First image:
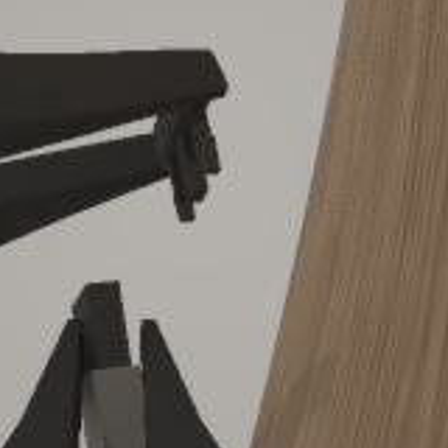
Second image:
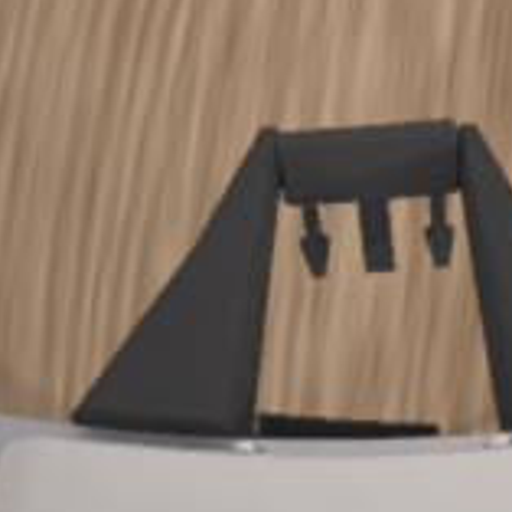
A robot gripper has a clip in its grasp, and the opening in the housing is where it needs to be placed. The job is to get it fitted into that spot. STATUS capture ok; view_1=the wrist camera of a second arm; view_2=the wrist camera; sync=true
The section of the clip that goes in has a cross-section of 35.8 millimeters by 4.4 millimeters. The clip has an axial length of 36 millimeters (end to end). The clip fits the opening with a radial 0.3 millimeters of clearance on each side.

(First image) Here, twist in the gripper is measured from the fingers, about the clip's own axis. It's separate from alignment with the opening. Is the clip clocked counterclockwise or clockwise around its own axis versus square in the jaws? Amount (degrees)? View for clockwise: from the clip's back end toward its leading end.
Counterclockwise, 0.7°
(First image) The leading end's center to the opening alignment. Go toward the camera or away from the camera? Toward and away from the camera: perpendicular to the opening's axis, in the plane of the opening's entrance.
Toward
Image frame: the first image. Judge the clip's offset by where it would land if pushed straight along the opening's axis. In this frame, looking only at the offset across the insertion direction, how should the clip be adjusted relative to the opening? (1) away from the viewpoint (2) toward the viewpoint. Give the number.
2
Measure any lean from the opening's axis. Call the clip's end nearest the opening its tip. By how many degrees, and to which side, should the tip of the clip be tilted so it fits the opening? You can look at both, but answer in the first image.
2.1° to the left
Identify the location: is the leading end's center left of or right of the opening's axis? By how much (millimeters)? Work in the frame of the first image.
Right, 33 mm
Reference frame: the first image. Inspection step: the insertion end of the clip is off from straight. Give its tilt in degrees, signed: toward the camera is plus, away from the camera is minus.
10.4°
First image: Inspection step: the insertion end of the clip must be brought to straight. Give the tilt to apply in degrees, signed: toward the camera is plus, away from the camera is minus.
-10.4°
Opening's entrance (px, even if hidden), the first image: (92, 295)
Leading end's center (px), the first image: (199, 197)
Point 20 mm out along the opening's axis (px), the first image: (83, 223)
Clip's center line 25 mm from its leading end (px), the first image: (181, 123)
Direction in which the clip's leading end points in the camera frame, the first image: [0.21, 0.86, -0.46]
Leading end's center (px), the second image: (380, 268)
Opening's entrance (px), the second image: (348, 431)
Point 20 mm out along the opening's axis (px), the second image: (354, 364)
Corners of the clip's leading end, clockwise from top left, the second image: (312, 268), (448, 257), (450, 267), (311, 278)
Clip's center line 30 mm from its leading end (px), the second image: (367, 154)
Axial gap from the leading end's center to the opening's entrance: 23 mm
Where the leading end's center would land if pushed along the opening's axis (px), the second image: (372, 342)
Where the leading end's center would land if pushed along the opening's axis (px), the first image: (213, 277)
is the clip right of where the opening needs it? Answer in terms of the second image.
yes
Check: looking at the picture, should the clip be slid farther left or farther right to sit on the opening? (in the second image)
Farther left
